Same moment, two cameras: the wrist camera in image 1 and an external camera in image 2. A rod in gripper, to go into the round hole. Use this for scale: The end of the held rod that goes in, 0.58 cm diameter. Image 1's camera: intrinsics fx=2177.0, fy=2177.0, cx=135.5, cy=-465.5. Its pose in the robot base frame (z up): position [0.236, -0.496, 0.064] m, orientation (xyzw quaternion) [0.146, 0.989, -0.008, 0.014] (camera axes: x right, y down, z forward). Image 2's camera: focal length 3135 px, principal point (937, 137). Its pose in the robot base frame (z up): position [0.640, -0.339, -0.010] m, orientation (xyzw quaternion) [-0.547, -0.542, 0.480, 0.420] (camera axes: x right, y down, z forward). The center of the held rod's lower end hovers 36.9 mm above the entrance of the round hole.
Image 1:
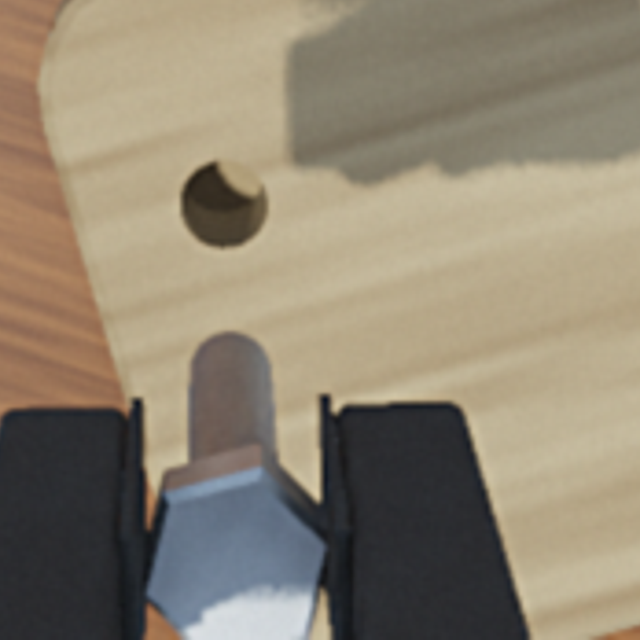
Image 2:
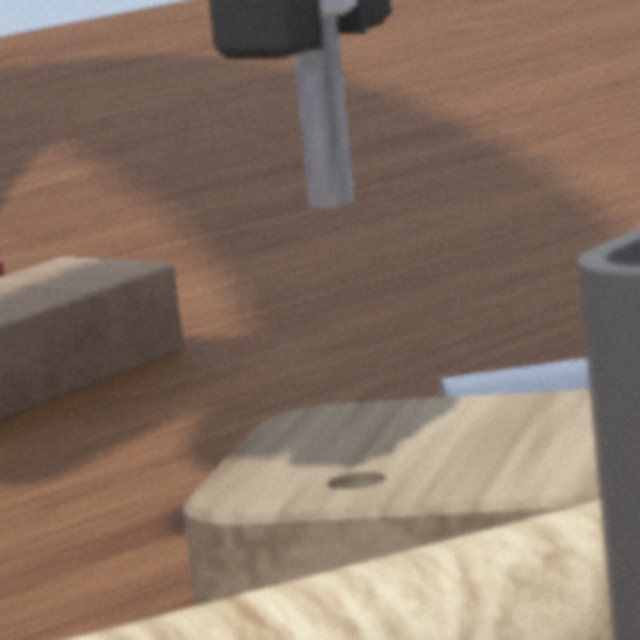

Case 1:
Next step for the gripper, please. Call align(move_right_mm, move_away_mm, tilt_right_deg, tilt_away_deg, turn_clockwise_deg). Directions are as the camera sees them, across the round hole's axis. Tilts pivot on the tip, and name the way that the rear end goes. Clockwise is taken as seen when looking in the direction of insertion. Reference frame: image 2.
align(-0.6, 0.3, -1, 1, 0)
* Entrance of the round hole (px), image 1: (223, 204)
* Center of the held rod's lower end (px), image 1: (230, 370)
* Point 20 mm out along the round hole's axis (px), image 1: (226, 280)
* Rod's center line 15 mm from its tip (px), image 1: (233, 462)
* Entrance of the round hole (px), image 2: (356, 480)
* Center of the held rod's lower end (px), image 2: (331, 205)
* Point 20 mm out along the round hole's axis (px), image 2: (340, 332)
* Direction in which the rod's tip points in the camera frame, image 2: [0.06, 0.98, 0.19]
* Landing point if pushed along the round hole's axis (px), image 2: (361, 480)
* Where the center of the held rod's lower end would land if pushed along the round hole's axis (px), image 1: (224, 212)
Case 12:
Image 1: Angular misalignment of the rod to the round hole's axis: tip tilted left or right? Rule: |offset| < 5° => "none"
none
